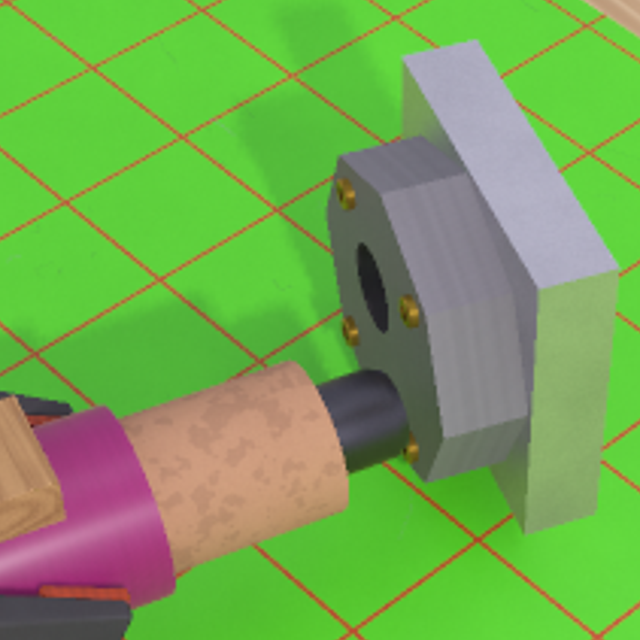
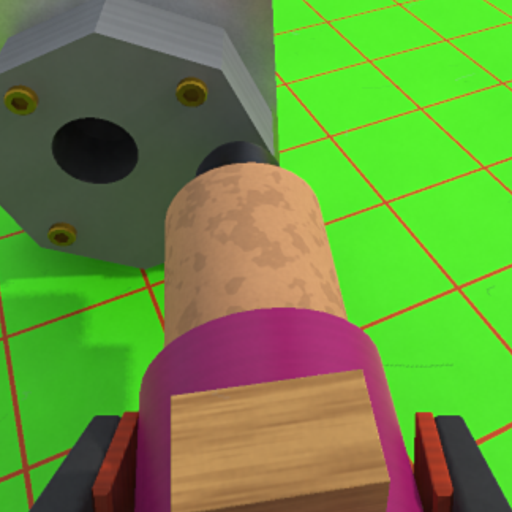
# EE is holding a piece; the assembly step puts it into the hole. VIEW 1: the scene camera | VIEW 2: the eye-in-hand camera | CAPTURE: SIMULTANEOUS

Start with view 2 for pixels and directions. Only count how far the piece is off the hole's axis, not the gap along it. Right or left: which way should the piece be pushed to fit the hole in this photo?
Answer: It should be pushed to the left.

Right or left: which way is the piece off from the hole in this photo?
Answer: It's off to the right.

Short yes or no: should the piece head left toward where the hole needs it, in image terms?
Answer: Yes

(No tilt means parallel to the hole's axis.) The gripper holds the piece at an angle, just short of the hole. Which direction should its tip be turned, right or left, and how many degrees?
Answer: Right, 5 degrees

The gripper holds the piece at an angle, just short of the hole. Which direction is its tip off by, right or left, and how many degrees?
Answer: Left, 5 degrees

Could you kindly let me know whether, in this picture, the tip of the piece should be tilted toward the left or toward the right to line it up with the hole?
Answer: The tip should be tilted toward the right.
